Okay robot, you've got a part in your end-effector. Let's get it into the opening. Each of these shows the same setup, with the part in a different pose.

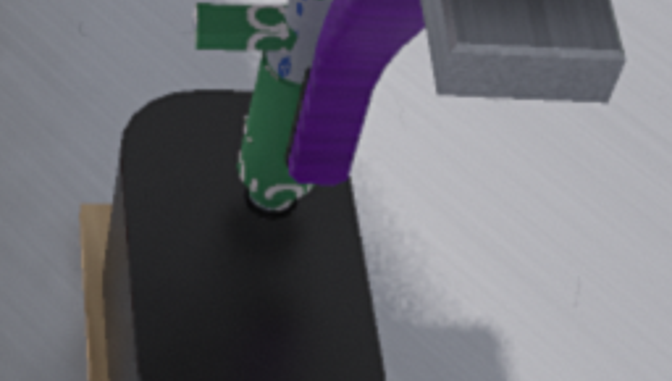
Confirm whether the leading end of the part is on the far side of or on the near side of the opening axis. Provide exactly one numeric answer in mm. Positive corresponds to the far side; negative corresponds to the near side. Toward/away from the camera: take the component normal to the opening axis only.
0
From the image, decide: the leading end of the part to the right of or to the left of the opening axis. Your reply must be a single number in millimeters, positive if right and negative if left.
0
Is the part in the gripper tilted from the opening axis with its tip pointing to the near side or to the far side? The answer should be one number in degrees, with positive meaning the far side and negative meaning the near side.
0
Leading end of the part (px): [271, 193]

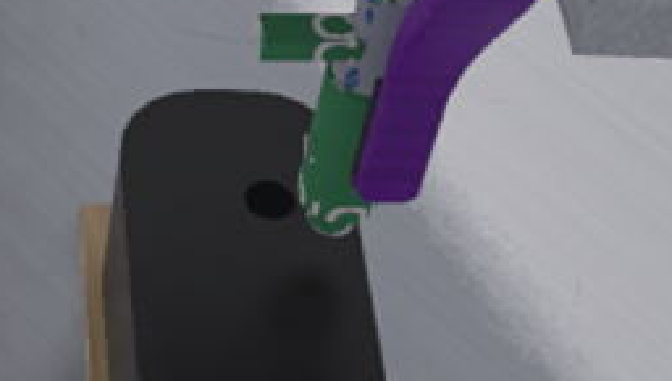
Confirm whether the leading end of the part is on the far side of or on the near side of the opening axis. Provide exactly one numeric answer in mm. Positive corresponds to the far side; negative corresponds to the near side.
-7
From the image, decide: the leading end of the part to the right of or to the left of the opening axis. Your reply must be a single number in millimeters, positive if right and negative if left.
8
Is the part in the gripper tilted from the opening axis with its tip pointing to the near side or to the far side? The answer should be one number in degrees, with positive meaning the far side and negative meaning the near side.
-3
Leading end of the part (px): [331, 218]

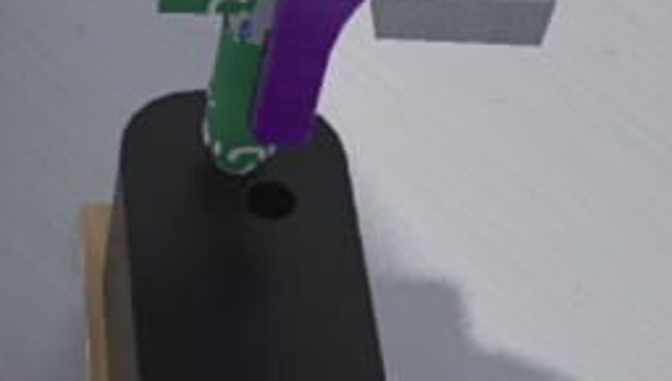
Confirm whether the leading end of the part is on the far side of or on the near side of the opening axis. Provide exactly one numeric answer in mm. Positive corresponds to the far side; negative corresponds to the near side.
6
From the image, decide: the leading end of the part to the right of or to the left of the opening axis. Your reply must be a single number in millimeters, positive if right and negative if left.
-6
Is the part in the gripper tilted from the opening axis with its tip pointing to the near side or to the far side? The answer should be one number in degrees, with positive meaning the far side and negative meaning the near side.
0
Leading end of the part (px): [235, 156]

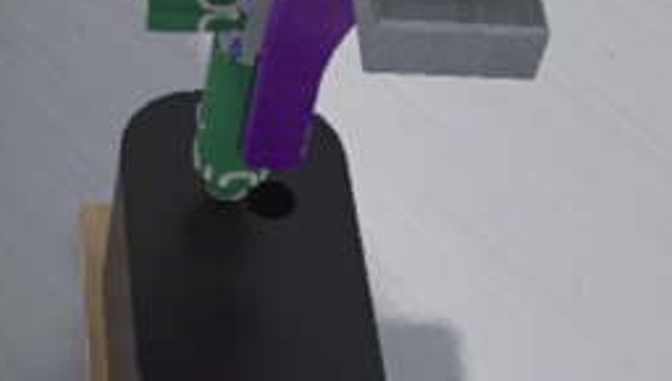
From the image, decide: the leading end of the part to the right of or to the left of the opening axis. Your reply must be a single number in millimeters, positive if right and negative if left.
-6
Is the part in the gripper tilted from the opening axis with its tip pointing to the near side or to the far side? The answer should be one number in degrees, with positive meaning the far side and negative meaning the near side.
-2
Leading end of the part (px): [227, 183]

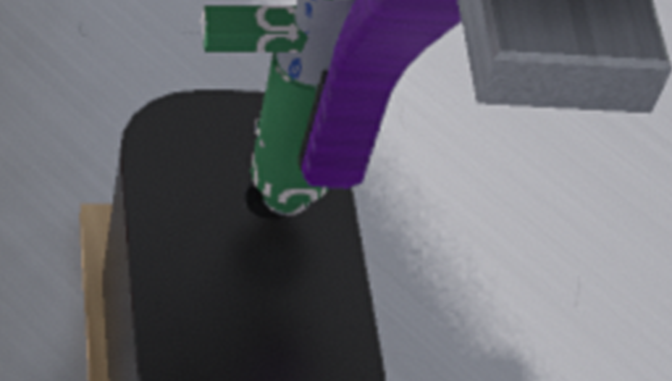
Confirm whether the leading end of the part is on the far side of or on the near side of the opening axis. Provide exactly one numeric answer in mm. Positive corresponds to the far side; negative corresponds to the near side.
-2
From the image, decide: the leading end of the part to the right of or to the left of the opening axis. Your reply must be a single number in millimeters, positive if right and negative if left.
2
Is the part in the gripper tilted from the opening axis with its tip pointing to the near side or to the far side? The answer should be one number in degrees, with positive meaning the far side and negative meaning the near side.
0
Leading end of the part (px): [286, 197]
